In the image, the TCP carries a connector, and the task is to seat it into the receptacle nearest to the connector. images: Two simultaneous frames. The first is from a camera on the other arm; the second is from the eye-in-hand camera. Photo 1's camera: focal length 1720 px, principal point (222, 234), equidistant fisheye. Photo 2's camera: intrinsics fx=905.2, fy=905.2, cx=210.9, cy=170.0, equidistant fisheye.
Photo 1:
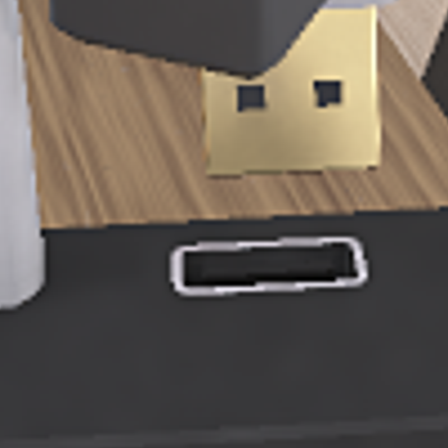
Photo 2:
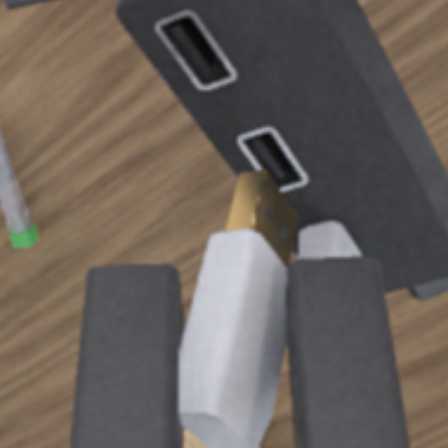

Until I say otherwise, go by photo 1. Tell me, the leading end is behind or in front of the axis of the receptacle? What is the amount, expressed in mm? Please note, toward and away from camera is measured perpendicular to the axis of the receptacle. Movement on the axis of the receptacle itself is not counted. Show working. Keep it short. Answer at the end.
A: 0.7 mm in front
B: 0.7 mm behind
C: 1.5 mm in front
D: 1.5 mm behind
Photo 1: leading end at (291, 162), receptacle at (268, 265)
Photo 2: leading end at (270, 195), receptacle at (273, 160)
Let g be the gap along the axis, d the offset away from photo 1's camera, and s the offset to the right in photo 1
s ≈ 1.7 mm
In photo 1 it looks 7.2 mm out along the axis: 0.84 g + 0.54 d = 7.2
In photo 2 it looks -0.1 mm across the axis (right is positive): -0.91 d - 0.42 s = -0.1
Solving: g = 9.0 mm, d = -0.7 mm
=> A
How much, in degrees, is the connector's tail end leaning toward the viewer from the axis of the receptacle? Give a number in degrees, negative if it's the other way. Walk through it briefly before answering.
Leading end at (291, 162)
10 mm back along its center line: (285, 25)
If it were straight, that would be at (289, 33)
The difference has a component of 9.7 px away from the viewer
At about 6.27 px/mm, that's 9.7 / 6.27 = 1.5 mm
Its tail end leans asin(1.5 / 10) = 9° that way, so its leading end points toward the viewer
=> -9
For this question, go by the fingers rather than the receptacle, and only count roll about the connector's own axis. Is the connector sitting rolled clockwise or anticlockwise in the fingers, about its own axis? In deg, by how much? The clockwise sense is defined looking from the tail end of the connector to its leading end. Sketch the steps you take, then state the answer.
Across its leading end, its midline runs from (205, 167) to (376, 158)
Square in the fingers, that would run from (214, 153) to (371, 172)
So it's rolled about 27° anticlockwise
=> 27° anticlockwise
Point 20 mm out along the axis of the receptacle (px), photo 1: (262, 15)
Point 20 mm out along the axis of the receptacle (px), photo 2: (267, 260)
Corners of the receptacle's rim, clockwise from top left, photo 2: (240, 139), (270, 129), (305, 181), (276, 189)
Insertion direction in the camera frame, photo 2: [0.09, -0.73, 0.68]
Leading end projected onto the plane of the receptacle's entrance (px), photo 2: (272, 152)
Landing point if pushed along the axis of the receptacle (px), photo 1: (292, 270)
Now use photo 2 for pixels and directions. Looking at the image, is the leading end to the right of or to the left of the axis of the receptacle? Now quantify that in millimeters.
0.1 mm left
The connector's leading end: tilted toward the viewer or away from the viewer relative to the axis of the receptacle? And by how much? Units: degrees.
5° toward
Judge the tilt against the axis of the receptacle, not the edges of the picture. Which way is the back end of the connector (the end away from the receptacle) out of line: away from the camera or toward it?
Away from the camera
